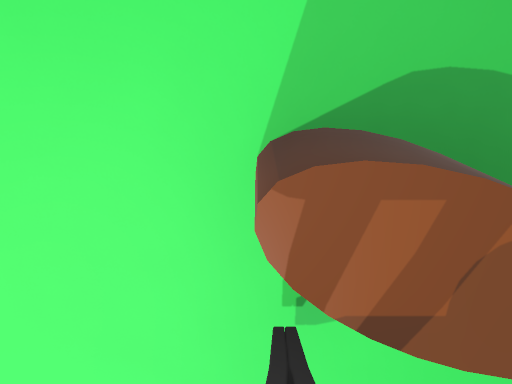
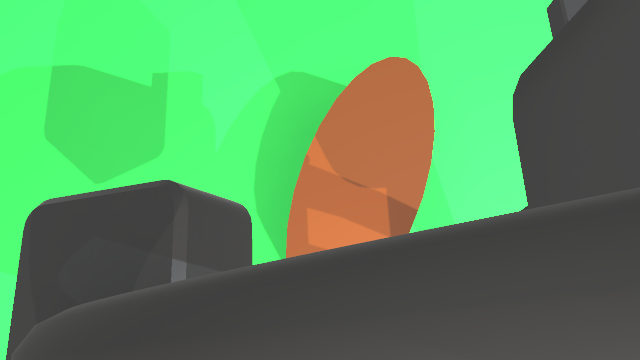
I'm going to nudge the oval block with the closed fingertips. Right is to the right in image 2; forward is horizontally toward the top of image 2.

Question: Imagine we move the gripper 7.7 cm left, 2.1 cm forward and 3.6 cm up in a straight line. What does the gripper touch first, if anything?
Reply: The oval block
